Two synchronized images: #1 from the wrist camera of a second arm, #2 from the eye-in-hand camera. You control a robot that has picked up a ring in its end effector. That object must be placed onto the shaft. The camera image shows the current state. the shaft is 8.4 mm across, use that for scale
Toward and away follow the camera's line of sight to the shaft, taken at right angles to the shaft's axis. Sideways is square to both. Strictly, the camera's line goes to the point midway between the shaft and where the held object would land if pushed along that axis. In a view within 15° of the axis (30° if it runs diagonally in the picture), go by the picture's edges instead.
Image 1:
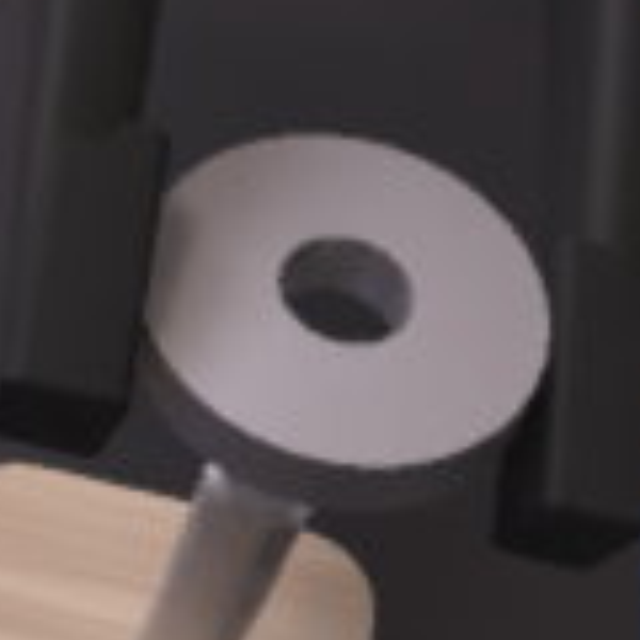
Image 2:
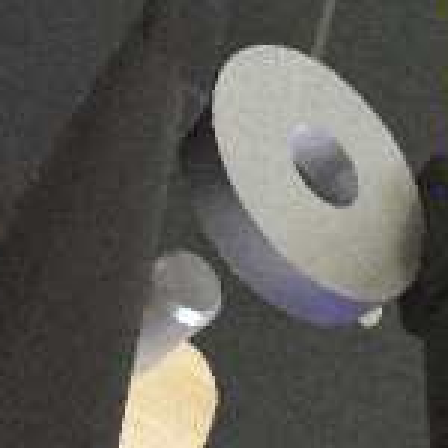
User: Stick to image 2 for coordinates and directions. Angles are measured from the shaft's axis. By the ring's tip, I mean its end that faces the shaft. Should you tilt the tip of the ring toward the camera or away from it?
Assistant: away
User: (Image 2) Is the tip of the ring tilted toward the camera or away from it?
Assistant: toward
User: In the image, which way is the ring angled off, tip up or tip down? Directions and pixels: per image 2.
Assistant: Tip up
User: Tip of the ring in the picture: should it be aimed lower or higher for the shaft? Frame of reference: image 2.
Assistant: lower
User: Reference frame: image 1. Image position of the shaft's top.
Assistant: (266, 473)
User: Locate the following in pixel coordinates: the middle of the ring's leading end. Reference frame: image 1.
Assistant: (331, 340)
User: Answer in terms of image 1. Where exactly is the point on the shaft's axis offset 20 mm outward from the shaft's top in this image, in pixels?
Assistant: (343, 299)
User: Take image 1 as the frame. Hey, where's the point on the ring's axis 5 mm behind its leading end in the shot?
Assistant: (345, 292)
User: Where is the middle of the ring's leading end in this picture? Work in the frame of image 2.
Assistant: (287, 192)
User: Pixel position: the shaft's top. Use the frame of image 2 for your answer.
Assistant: (192, 281)
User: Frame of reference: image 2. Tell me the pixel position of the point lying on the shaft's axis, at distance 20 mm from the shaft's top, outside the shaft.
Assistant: (307, 181)
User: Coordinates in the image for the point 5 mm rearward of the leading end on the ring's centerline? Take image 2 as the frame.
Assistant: (322, 166)
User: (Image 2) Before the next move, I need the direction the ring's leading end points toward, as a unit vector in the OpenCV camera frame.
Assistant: [-0.67, 0.58, 0.47]
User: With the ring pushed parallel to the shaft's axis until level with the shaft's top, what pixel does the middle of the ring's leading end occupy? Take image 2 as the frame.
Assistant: (193, 274)
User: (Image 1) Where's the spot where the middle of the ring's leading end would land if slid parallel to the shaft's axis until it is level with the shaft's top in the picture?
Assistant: (267, 483)
